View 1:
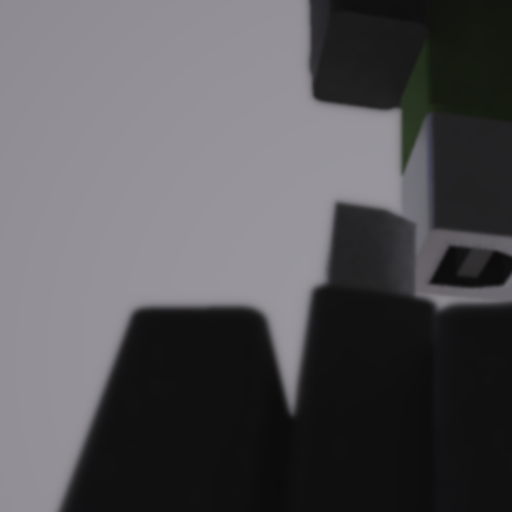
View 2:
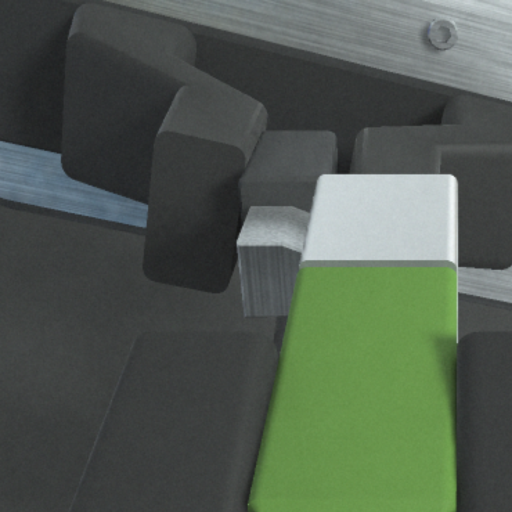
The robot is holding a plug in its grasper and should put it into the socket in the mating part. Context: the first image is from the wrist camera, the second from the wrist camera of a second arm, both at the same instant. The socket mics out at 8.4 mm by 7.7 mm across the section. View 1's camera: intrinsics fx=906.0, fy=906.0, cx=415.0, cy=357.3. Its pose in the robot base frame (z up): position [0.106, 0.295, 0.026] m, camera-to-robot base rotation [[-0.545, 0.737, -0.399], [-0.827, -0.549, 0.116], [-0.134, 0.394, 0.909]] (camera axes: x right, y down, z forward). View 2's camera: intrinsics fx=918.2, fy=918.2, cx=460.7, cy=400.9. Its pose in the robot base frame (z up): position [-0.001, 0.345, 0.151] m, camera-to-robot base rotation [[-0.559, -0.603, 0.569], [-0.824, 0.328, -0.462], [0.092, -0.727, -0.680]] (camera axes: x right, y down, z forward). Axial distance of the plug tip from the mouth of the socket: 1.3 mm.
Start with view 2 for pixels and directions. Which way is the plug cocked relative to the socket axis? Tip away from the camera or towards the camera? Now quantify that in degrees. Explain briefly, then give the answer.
Tip at [277, 281]
30 mm back along its center line: [299, 192]
If it were straight, that would be at [312, 134]
The difference has a component of 55.4 px away from the camera
At about 7.01 px/mm, that's 55.4 / 7.01 = 7.9 mm
Its tail end leans asin(7.9 / 30) = 15° that way, so its tip points towards the camera
Answer: towards, 15°
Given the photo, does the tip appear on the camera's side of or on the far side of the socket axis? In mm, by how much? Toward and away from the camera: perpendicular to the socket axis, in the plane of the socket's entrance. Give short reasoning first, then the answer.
View 2: tip at [277, 281], socket at [390, 237]
View 1: tip at [370, 237], socket at [475, 268]
Let g be the gap along the axis, d the offset away from view 2's camera, and s the offset to the right in view 2
s ≈ -10.0 mm
In view 2 it looks -5.6 mm out along the axis: 0.56 g - 0.82 d - 0.08 s = -5.6
In view 1 it looks -3.2 mm out along the axis: 0.89 g - 0.46 d + 0.03 s = -3.2
Solving: g = 1.2 mm, d = 8.6 mm
Answer: far side, 8.6 mm
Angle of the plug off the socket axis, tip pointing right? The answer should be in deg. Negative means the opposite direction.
+1
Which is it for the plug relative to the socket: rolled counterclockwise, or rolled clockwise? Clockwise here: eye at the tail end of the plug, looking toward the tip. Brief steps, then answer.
Across its tip, its midline runs from [240, 281] to [314, 281]
Matched to the socket, that would run from [240, 282] to [314, 279]
So it's rolled about 2° counterclockwise
Answer: counterclockwise
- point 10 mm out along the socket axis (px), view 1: [479, 362]
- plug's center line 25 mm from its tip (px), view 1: [355, 482]
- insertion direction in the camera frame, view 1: [-0.01, -0.93, 0.38]
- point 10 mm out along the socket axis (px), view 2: [396, 181]
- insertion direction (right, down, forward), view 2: [0.00, 0.70, -0.72]
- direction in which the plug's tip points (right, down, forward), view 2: [0.08, 0.49, -0.87]
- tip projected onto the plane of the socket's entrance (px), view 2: [275, 289]
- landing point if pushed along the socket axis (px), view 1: [370, 225]
